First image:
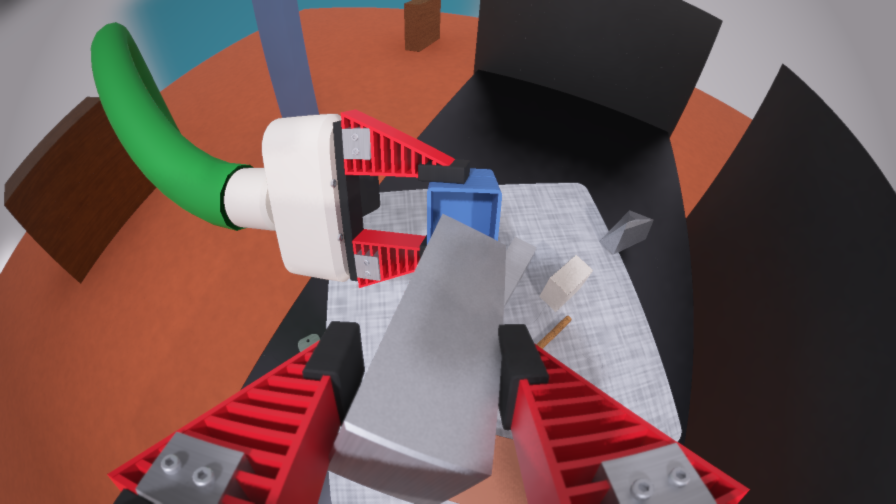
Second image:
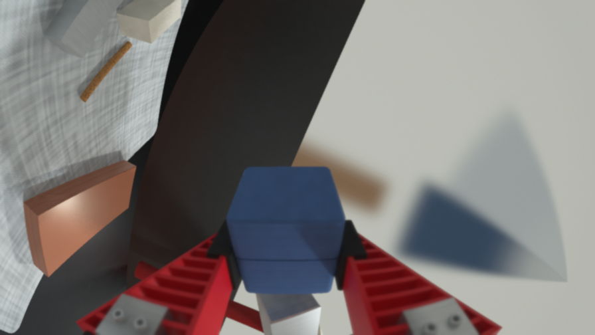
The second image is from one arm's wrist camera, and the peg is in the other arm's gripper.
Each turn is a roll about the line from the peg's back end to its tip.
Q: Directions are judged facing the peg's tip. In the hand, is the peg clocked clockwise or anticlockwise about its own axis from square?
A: Anticlockwise

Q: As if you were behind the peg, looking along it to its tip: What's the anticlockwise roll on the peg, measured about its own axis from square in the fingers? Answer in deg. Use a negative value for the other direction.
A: -23
